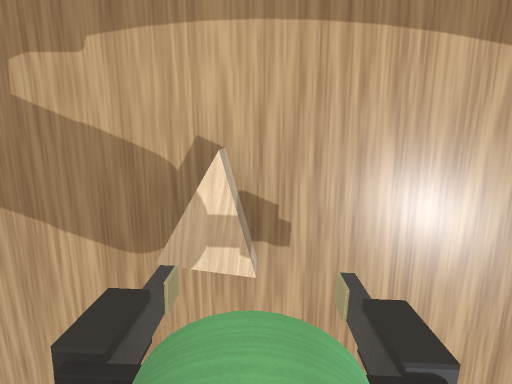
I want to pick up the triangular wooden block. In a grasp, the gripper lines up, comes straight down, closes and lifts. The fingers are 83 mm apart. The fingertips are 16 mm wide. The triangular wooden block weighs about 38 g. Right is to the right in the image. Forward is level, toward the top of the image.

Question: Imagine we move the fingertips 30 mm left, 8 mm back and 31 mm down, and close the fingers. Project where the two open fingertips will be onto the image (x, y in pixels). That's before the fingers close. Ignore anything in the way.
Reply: (146, 267) and (275, 273)

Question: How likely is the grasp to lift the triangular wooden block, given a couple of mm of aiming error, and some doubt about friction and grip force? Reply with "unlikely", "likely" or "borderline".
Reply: borderline

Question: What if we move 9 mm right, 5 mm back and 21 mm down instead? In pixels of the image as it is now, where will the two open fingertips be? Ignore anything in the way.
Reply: (202, 270) and (340, 276)

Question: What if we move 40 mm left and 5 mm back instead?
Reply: (105, 288) and (259, 294)

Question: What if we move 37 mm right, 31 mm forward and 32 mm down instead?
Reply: (250, 208) and (385, 213)

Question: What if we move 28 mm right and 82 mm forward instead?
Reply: (229, 121) and (404, 127)

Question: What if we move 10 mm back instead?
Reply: (179, 296) and (334, 303)
